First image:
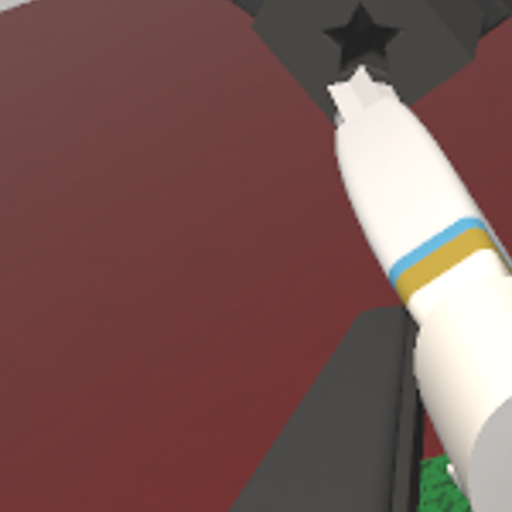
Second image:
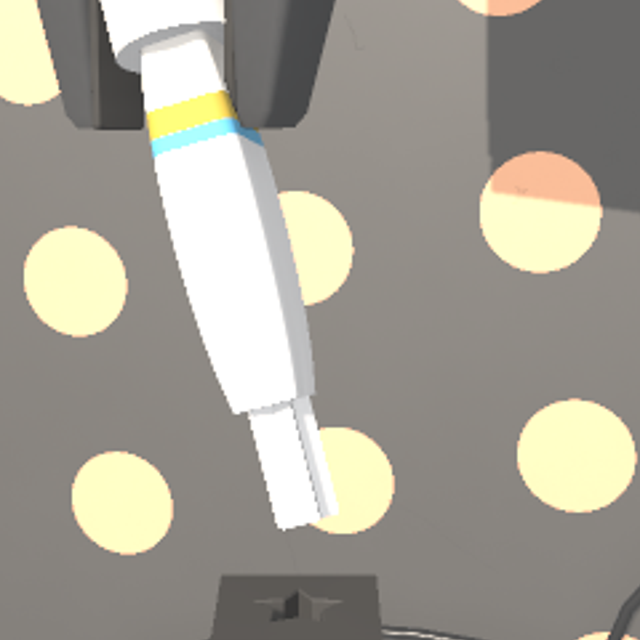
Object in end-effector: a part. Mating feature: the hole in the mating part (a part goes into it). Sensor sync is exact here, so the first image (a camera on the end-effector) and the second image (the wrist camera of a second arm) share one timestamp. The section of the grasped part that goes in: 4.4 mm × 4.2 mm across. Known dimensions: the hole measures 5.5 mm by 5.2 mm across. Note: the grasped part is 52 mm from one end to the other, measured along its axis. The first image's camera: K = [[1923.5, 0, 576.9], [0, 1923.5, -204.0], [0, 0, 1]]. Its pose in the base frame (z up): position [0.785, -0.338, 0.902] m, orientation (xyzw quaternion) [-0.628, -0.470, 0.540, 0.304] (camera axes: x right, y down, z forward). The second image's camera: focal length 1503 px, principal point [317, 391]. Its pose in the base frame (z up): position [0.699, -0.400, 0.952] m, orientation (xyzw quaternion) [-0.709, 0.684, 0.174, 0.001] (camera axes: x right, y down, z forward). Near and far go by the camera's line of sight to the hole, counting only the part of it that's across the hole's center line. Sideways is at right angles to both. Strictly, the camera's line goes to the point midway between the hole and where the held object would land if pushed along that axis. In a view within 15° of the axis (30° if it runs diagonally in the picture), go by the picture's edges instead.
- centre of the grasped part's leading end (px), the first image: [357, 94]
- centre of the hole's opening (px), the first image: [362, 43]
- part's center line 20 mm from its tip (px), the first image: [437, 244]
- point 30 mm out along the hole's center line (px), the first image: [284, 246]
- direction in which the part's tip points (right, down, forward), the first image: [-0.34, -0.29, 0.90]
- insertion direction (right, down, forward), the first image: [0.03, -0.24, 0.97]
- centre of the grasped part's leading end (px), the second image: [306, 522]
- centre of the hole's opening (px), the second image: [297, 606]
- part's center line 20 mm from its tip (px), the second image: [232, 235]
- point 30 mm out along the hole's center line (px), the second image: [296, 159]
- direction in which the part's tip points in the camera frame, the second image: [0.25, 0.97, -0.02]
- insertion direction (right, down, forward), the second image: [0.00, 0.96, 0.26]
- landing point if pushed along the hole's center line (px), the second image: [306, 598]
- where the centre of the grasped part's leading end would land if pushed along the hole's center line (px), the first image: [368, 63]

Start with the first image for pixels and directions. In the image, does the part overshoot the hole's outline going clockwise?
Yes.

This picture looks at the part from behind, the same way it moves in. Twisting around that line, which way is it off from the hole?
Clockwise.

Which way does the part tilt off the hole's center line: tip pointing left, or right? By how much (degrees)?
21.4° left

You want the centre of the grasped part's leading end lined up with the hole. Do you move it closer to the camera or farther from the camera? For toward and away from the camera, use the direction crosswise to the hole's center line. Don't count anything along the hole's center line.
closer

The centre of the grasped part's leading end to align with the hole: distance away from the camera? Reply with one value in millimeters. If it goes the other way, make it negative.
-1.3

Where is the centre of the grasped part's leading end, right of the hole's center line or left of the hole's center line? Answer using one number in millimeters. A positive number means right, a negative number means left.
0.9

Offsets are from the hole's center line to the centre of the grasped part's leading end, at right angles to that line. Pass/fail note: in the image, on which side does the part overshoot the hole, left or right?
Right
